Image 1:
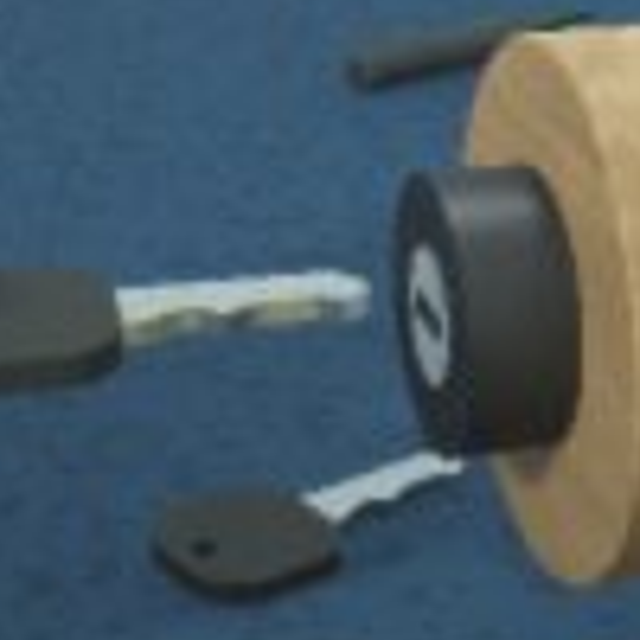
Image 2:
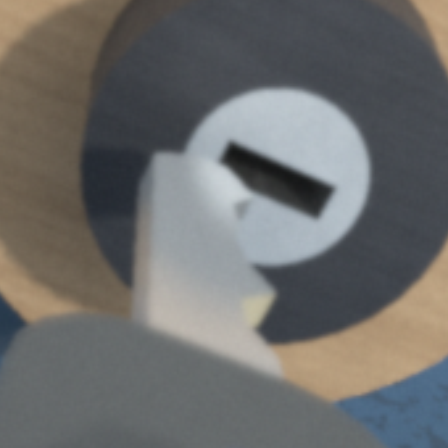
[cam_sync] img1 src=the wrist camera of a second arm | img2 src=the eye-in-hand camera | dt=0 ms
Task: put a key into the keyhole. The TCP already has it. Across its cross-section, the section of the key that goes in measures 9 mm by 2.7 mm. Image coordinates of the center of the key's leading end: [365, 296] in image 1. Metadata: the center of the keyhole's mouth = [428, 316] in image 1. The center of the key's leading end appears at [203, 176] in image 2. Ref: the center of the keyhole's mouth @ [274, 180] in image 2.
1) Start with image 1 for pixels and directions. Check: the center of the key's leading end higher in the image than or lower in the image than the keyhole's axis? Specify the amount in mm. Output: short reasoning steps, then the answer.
Leading end at [365, 296], keyhole at [428, 316]
Gap along the axis ≈ 5.4 mm
Pushed straight in, it lands at [413, 291]
Its miss has a component of 26.1 px up in the image
Scale that way ≈ 9.26 px/mm
Offset = 26.1 / 9.26 = 2.8 mm
Answer: higher, 2.8 mm
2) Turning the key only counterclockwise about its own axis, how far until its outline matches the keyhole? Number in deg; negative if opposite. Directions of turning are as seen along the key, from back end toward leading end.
1
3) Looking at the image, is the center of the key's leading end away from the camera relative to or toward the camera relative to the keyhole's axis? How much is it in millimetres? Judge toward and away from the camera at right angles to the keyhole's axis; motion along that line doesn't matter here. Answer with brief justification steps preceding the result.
Image 1: leading end at [365, 296], keyhole at [428, 316]
Image 2: leading end at [203, 176], keyhole at [274, 180]
Let g be the gap along the axis, d the offset away from image 1's camera, and s the offset downward in image 1
s ≈ -2.8 mm
In image 1 it looks 6.6 mm out along the axis: 0.97 g + 0.25 d = 6.6
In image 2 it looks -5.2 mm across the axis (right is positive): -0.98 d - 0.17 s = -5.2
Solving: g = 5.3 mm, d = 5.8 mm
Answer: away, 5.8 mm
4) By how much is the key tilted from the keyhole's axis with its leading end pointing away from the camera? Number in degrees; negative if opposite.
0
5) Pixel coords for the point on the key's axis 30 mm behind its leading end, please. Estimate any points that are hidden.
[91, 320]
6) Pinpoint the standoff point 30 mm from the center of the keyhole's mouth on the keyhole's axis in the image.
[150, 342]
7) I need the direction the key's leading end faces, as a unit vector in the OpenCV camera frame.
[0.91, -0.06, 0.40]
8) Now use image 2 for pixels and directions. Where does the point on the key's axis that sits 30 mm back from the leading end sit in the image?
[210, 408]
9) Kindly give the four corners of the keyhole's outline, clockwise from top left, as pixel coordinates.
[229, 139], [337, 186], [318, 220], [211, 174]
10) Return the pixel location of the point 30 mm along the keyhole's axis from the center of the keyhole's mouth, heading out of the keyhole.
[303, 395]
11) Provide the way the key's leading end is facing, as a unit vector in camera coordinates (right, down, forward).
[-0.02, -0.62, 0.79]
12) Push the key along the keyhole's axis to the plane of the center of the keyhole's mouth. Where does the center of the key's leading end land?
[202, 146]
